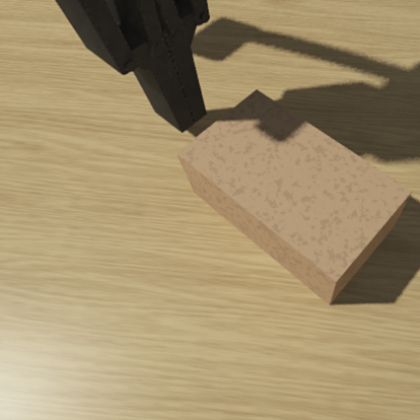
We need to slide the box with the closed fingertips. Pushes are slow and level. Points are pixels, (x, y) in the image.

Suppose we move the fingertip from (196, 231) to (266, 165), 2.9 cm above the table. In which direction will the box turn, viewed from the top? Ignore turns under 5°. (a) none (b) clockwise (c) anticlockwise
b
